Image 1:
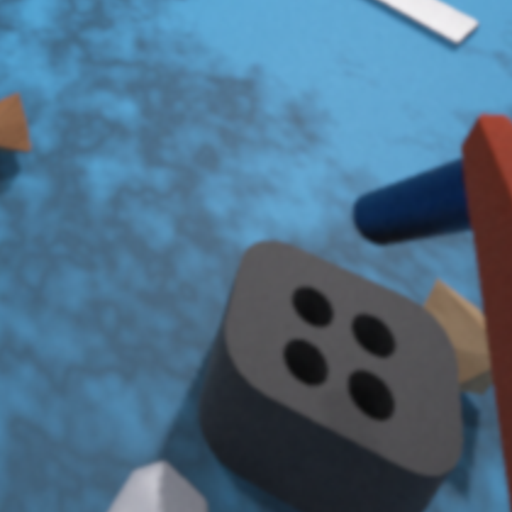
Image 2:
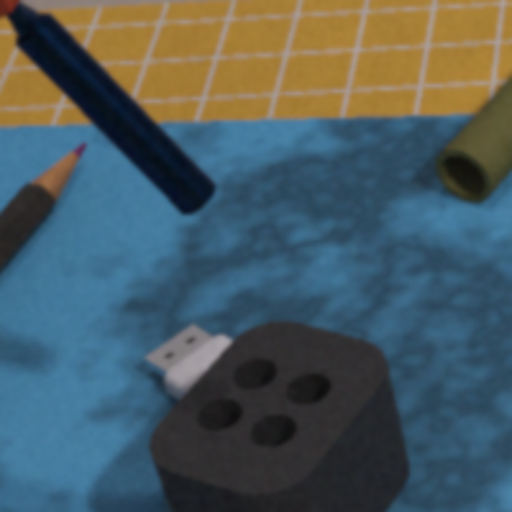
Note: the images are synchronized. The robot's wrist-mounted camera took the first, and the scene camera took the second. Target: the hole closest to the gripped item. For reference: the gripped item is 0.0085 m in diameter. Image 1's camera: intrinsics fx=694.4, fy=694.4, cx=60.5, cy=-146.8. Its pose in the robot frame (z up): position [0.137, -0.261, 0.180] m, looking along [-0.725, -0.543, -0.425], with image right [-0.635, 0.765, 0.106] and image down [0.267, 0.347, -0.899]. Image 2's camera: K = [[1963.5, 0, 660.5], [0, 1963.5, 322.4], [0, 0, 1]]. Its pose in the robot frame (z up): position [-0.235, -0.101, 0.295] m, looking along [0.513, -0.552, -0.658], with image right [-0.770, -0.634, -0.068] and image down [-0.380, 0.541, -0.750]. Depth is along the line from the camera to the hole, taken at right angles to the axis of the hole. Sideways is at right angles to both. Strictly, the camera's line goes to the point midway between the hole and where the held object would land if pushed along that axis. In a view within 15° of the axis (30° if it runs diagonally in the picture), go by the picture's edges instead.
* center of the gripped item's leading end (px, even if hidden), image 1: (374, 219)
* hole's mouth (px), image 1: (305, 361)
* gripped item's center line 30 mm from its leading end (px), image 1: (448, 199)
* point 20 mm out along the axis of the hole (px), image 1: (331, 301)
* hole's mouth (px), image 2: (254, 373)
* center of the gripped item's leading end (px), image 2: (201, 202)
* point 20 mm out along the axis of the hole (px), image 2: (234, 299)
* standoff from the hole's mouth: 45 mm
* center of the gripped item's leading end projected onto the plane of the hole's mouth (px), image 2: (250, 376)
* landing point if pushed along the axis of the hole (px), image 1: (310, 366)
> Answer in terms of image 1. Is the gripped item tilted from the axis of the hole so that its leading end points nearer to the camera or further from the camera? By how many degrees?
further, 30.2°
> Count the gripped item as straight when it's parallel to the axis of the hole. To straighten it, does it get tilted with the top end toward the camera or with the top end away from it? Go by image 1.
Top away
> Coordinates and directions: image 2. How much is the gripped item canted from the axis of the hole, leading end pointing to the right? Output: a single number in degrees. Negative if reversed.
27.6
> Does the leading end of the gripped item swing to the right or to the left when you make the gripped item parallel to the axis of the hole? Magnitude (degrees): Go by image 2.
left, 27.6°
